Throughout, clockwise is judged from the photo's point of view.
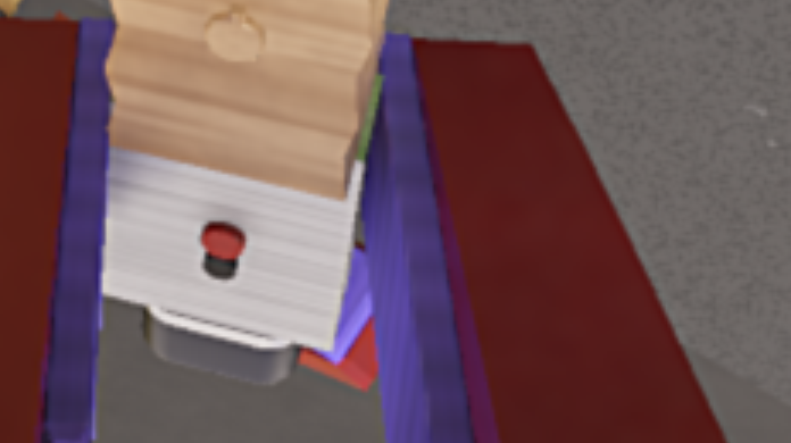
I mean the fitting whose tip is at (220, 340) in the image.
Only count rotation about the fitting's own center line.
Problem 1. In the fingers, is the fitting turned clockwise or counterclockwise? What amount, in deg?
Clockwise, 13°
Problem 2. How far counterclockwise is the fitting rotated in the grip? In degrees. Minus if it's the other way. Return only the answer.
-13
